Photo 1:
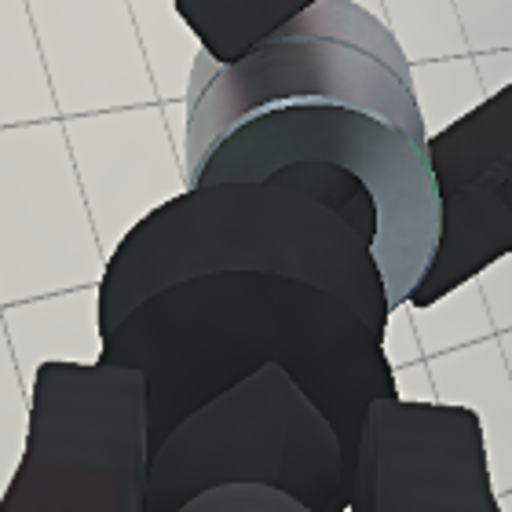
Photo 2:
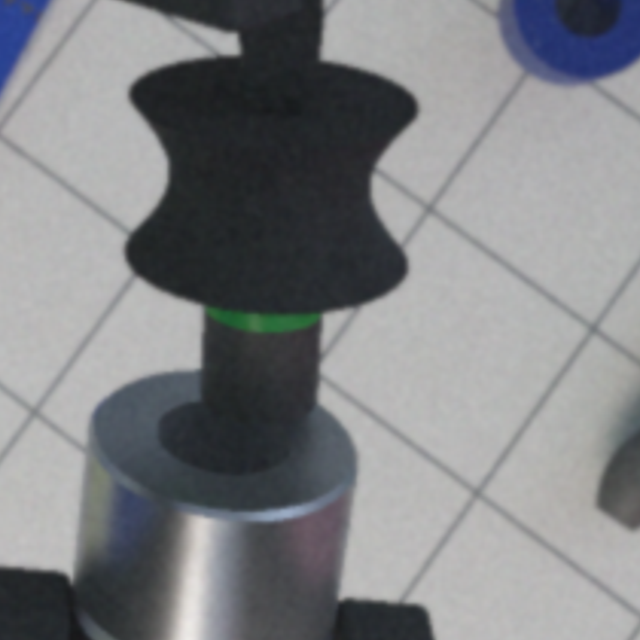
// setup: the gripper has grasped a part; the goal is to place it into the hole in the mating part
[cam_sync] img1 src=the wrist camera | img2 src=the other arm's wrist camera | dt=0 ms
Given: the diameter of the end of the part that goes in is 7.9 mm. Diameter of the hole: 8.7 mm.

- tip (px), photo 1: (241, 233)
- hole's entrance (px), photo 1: (312, 220)
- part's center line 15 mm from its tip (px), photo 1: (242, 355)
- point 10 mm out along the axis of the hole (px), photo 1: (319, 285)
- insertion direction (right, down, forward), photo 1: [0.01, -0.18, 0.98]
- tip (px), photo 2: (258, 398)
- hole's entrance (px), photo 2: (223, 436)
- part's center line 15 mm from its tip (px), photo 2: (269, 185)
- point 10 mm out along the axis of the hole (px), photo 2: (241, 297)
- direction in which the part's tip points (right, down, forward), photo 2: [-0.03, 0.97, 0.25]
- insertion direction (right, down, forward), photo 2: [-0.09, 0.95, 0.31]
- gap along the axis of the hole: 0.5 mm
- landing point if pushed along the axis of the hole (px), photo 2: (257, 405)
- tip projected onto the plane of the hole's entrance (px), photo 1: (241, 230)

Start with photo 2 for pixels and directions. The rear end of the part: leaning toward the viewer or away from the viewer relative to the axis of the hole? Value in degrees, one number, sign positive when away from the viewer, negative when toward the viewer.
3

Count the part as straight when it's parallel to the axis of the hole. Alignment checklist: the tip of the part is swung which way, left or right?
right

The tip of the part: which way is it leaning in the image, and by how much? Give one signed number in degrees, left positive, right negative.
-4°

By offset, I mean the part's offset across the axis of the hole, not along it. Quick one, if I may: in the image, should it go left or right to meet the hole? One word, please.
left

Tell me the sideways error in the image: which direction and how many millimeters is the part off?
Right, 1.9 mm

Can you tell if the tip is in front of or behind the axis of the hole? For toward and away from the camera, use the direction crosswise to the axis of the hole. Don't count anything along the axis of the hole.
behind

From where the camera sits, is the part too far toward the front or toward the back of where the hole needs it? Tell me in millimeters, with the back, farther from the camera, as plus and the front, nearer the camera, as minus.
+4.5 mm
